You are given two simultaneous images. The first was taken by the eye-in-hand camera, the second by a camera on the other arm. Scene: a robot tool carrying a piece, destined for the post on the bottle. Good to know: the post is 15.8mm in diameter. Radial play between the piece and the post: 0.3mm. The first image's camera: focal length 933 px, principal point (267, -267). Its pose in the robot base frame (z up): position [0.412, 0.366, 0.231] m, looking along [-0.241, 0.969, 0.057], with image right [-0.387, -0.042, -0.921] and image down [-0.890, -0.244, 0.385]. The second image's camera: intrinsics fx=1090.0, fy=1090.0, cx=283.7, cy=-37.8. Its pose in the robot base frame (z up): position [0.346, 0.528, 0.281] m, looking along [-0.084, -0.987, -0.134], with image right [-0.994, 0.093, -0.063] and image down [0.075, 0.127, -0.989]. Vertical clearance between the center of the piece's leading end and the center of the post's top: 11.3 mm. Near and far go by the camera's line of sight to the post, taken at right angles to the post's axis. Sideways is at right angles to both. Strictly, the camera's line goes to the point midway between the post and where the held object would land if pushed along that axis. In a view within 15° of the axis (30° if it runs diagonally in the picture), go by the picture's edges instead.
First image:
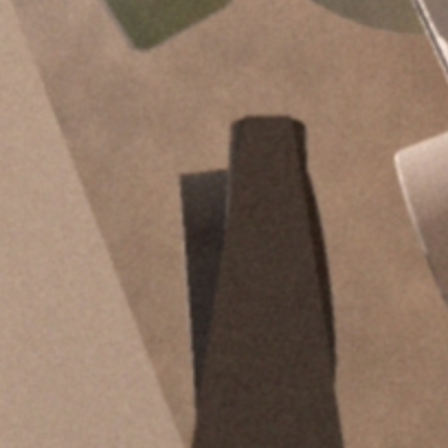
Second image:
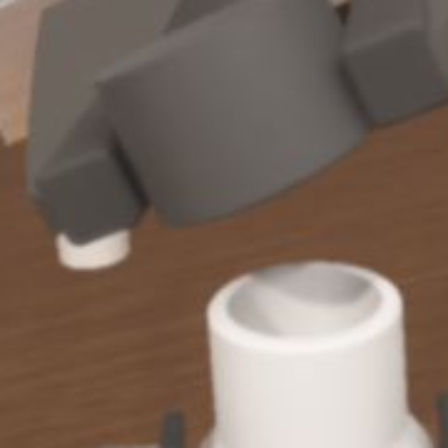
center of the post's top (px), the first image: (425, 234)
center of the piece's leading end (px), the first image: (315, 270)
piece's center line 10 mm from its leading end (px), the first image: (214, 284)
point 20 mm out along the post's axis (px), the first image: (241, 304)
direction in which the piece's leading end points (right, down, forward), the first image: [0.99, -0.06, 0.14]
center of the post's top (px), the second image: (304, 301)
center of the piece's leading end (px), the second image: (272, 166)
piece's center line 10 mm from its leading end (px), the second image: (219, 55)
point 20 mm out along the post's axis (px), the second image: (288, 63)
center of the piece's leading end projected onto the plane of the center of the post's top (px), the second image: (280, 297)
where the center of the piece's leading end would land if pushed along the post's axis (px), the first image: (421, 229)

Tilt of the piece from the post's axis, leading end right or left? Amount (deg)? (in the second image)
right, 21°

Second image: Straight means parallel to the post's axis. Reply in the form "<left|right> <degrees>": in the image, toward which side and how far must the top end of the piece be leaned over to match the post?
right 21

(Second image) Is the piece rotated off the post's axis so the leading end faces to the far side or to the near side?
near side

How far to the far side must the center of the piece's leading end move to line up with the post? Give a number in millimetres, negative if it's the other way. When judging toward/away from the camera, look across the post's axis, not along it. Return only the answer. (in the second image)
-1.1

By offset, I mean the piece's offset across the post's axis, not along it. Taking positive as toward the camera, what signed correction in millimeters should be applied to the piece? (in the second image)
+1.1 mm

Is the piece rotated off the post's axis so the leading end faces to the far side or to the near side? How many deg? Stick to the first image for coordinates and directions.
far side, 19°

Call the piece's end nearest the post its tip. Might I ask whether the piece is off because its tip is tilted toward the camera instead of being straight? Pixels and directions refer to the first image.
No

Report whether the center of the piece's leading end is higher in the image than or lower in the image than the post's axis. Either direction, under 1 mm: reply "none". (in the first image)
none
